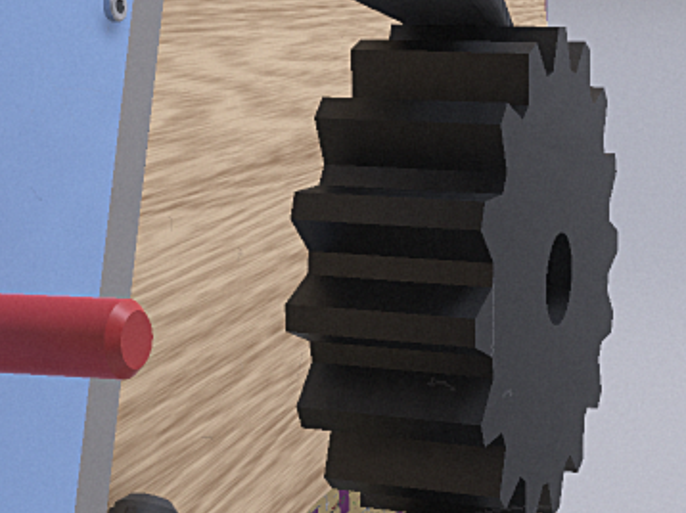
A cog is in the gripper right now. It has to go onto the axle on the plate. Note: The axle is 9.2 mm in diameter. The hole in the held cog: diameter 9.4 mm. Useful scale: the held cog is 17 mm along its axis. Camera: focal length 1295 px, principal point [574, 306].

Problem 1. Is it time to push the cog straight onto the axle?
Not yet. Tilt the cog's tail end 3° away from the camera, pivoting on its leading end. Move the cog 9 mm down in the image and 5 mm away from the camera. Then slide it straight on.
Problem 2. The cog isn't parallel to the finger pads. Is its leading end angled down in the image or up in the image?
up
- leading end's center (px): [399, 268]
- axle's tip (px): [137, 339]
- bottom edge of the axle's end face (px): [135, 369]
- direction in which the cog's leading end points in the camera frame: [-0.96, -0.07, 0.26]
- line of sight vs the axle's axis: 59°
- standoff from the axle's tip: 32 mm
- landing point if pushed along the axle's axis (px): [117, 258]
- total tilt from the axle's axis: 3°
